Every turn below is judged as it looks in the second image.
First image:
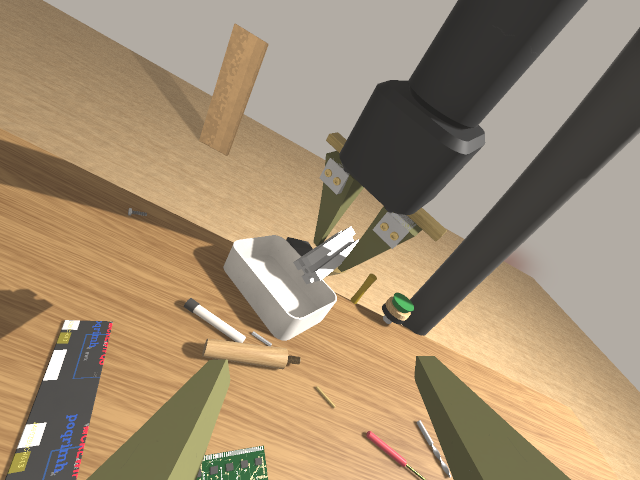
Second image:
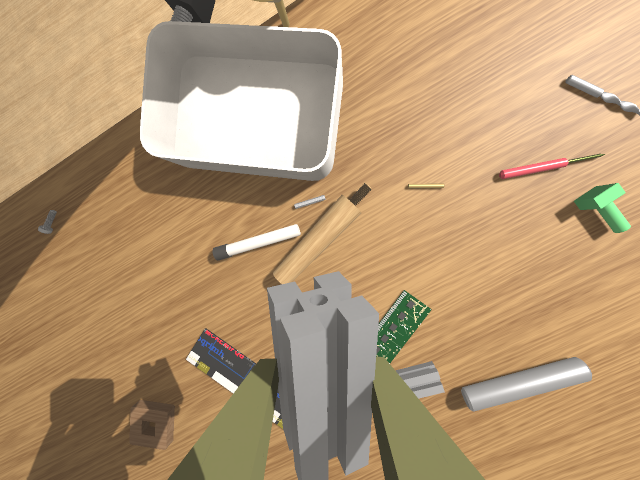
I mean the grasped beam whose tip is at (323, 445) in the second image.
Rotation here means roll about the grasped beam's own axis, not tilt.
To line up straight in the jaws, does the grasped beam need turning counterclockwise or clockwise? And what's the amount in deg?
Clockwise, 22°

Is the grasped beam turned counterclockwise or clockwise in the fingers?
Counterclockwise

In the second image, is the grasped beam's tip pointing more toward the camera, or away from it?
Away
